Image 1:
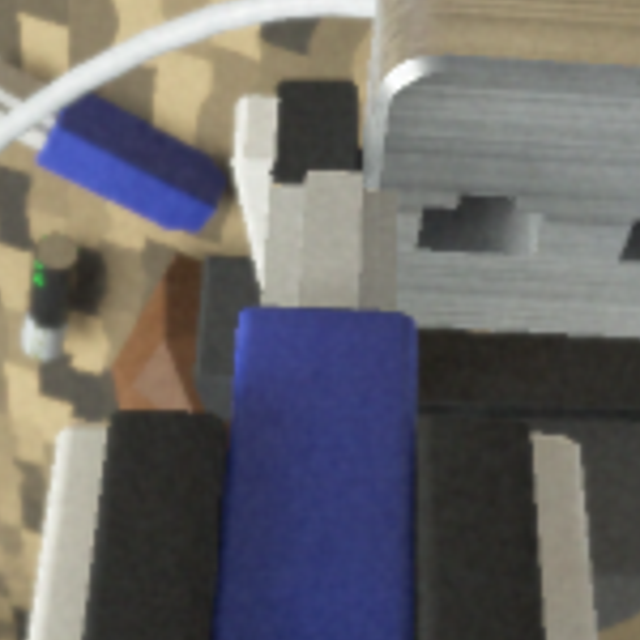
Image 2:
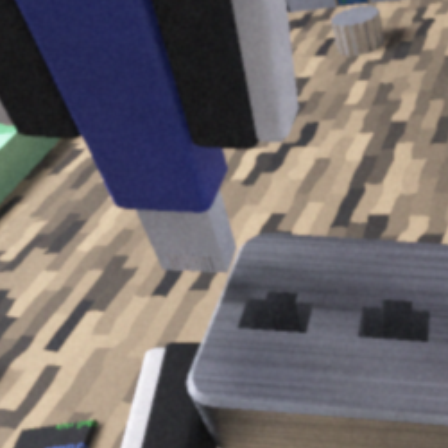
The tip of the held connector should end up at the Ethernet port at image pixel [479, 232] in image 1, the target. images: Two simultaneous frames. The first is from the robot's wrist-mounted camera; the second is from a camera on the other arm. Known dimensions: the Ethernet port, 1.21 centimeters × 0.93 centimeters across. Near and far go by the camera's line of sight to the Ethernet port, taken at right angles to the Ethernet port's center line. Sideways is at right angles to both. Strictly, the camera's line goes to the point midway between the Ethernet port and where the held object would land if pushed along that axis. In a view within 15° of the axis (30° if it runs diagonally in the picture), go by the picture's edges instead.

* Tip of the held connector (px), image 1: (333, 207)
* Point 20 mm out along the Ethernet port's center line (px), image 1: (483, 405)
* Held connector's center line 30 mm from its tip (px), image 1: (319, 501)
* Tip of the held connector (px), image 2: (200, 259)
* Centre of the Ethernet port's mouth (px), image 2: (276, 315)
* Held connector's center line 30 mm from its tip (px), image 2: (140, 95)
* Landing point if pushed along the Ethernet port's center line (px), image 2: (207, 277)
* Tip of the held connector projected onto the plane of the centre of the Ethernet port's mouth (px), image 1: (335, 170)

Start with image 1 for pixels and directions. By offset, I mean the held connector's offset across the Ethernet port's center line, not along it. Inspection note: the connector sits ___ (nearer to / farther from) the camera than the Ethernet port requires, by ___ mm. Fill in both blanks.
Nearer to, 9 mm

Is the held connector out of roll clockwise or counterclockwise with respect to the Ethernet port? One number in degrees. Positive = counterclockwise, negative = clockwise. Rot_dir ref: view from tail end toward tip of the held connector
1

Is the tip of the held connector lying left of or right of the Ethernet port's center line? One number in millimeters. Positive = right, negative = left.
-14

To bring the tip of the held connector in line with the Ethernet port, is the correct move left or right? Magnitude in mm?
Right, 14 mm
